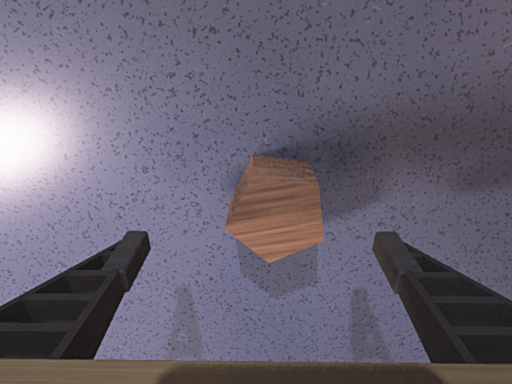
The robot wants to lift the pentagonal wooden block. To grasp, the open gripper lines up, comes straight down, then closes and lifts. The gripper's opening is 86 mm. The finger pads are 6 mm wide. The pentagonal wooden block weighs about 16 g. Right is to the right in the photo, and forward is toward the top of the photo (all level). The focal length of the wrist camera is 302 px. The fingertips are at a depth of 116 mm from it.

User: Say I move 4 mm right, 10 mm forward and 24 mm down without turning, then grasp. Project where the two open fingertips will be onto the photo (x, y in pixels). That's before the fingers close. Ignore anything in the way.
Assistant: [173, 189] and [368, 189]

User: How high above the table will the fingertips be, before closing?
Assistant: 7 mm

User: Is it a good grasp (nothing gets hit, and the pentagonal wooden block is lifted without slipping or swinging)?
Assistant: Yes.
